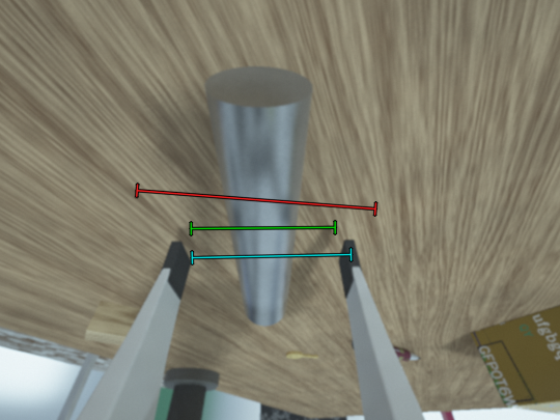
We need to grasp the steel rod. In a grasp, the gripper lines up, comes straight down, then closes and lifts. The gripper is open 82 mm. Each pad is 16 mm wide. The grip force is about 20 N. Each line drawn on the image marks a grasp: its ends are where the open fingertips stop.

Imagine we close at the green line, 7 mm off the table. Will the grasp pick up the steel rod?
Yes.
